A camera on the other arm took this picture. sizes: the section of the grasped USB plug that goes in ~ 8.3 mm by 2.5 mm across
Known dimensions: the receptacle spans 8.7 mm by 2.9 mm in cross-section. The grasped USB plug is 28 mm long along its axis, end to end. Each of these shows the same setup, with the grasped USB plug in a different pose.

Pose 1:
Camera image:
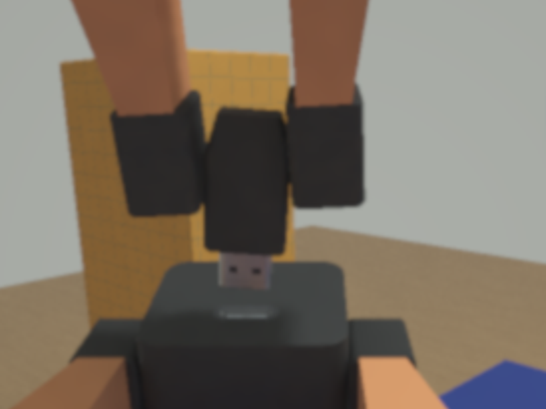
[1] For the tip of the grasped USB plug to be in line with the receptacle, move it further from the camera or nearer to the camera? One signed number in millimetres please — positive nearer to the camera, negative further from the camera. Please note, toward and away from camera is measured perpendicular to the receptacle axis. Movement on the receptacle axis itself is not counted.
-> -0.2
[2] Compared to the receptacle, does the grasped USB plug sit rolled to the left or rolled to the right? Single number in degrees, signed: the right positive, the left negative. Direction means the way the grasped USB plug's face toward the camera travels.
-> 0.0
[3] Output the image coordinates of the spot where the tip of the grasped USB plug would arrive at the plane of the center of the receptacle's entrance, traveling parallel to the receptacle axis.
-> (246,313)

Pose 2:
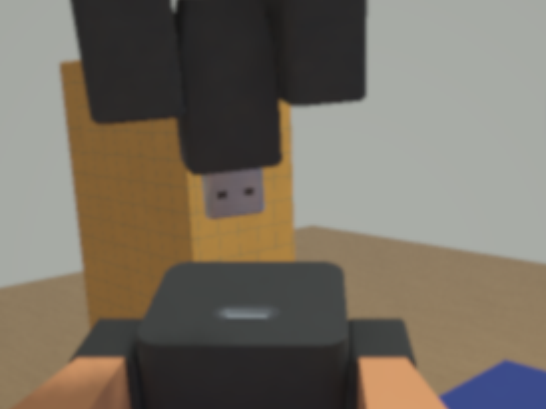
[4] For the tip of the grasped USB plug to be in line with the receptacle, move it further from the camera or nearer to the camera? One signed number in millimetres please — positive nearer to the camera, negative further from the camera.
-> -9.5
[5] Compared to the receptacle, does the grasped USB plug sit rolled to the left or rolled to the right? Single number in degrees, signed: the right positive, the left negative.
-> 19.2
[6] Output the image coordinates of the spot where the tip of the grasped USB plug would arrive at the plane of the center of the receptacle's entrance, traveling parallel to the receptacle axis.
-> (242,343)

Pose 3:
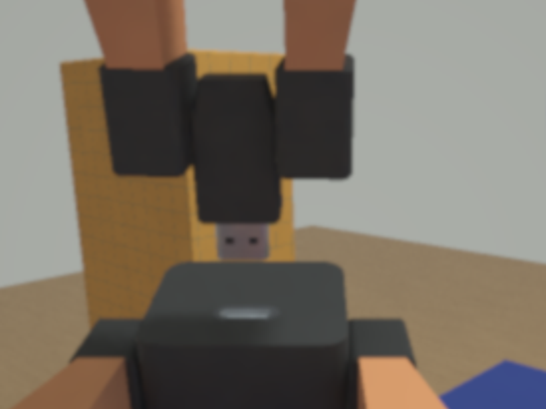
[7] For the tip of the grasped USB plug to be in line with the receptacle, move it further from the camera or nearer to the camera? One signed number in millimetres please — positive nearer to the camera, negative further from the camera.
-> 0.2
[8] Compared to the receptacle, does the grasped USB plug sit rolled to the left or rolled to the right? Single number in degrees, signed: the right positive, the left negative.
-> 0.0
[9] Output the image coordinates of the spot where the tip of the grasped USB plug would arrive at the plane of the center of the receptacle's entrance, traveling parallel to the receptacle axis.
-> (246,312)

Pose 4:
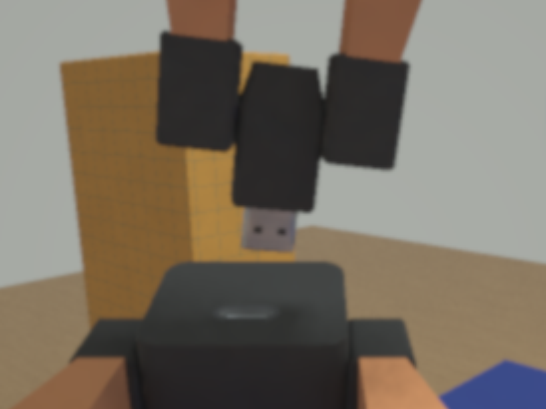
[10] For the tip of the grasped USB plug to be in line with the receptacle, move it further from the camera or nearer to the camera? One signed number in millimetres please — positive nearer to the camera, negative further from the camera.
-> -0.6
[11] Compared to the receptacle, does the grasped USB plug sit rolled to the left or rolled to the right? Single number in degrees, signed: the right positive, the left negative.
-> 7.7
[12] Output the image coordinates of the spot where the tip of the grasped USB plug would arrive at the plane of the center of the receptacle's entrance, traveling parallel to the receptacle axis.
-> (269,313)

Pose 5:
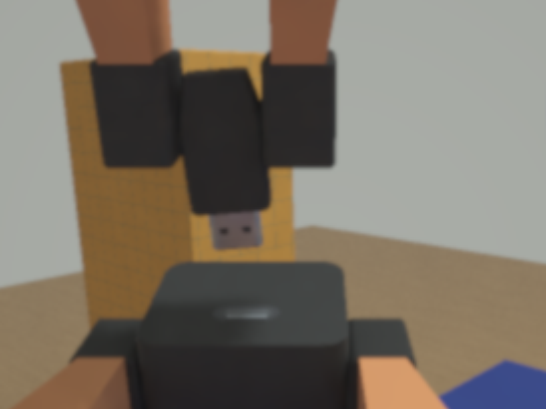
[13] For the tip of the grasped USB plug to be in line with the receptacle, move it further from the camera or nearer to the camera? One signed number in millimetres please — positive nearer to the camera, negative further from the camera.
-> 4.6
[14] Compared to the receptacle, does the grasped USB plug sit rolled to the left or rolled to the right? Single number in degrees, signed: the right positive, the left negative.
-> 2.4
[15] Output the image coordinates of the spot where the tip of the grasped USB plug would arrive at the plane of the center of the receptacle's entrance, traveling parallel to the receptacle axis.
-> (241,300)

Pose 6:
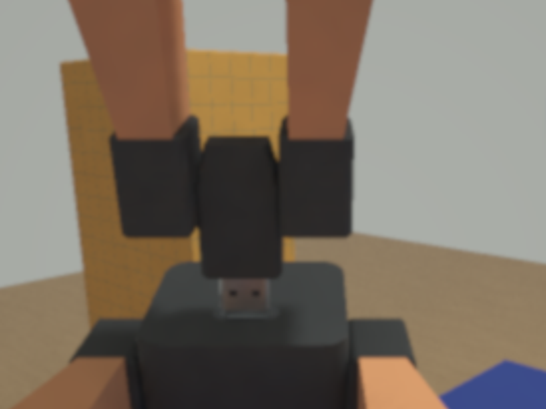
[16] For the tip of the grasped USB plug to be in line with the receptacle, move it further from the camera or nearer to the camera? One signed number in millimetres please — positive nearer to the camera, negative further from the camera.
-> 0.0
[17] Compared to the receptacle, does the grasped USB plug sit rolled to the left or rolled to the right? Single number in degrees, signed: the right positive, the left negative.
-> 0.0
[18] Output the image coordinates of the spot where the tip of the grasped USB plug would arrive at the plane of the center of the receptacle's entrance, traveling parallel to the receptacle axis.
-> (246,313)

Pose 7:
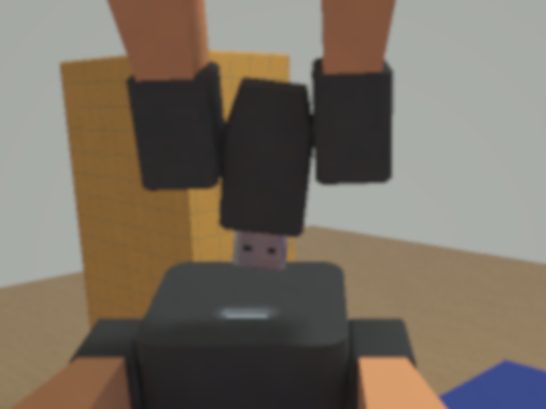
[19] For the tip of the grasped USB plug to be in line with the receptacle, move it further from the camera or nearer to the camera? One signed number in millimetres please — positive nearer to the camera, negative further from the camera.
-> -2.2
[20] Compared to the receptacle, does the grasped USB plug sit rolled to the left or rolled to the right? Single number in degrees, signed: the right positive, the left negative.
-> 0.0
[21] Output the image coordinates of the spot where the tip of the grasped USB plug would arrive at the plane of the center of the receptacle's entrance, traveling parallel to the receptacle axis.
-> (261,318)

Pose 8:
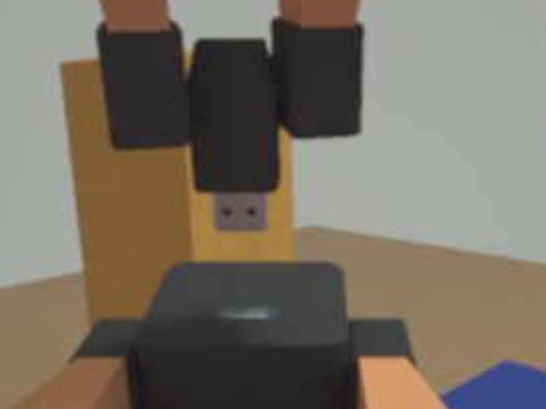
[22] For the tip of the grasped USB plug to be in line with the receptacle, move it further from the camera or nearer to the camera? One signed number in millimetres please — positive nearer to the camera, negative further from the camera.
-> 0.1
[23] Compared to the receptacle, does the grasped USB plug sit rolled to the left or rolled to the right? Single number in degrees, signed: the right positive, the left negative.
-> 0.0
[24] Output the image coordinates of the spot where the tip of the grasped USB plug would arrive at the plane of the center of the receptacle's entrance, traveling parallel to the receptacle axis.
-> (245,313)
